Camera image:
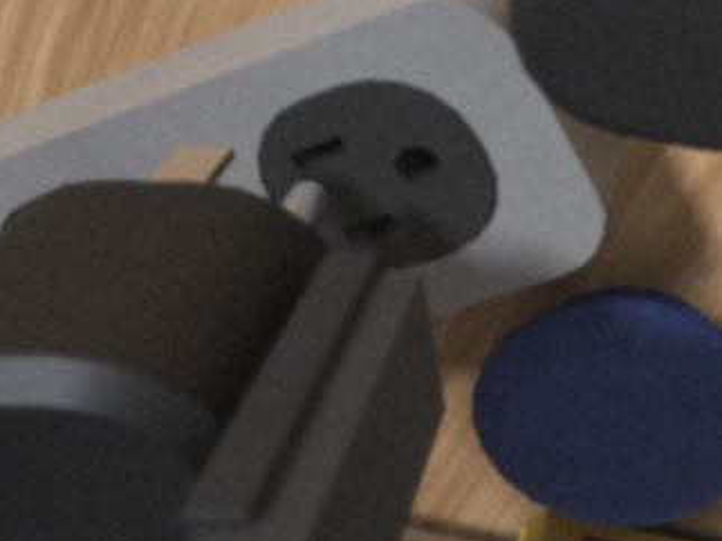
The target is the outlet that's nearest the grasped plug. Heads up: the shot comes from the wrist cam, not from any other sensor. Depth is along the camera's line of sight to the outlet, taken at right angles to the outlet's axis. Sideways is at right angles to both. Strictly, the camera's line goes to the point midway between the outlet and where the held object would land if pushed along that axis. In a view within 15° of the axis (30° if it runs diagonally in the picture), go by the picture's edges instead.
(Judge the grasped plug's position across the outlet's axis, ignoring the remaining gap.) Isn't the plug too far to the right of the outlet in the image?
No
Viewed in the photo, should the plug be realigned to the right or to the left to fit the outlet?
Right
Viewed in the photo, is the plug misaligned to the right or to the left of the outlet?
Left
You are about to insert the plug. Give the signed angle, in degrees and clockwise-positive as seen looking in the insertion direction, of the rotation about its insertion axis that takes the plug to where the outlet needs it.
-22°
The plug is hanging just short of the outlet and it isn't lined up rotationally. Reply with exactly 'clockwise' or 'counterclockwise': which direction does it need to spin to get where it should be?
counterclockwise
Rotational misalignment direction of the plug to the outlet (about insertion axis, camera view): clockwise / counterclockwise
clockwise
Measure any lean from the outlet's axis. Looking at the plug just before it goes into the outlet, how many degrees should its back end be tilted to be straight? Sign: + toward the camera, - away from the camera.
+2°
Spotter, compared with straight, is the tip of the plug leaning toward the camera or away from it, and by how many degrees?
Toward the camera, 2°
